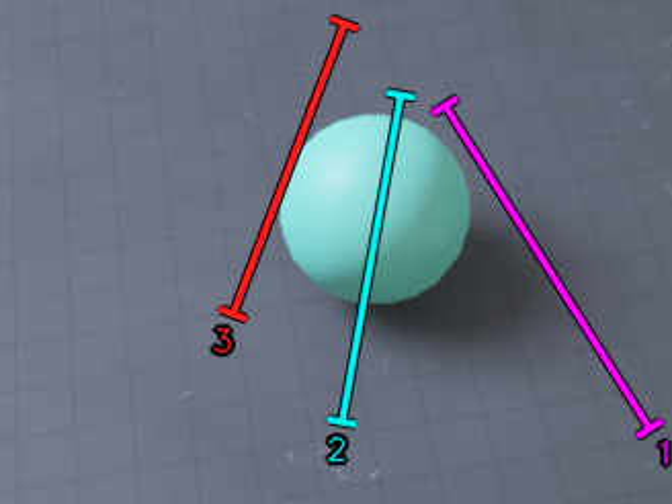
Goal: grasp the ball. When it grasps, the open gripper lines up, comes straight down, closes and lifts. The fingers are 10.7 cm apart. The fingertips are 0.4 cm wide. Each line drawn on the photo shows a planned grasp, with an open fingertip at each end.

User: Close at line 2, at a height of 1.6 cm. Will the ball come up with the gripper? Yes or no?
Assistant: Yes
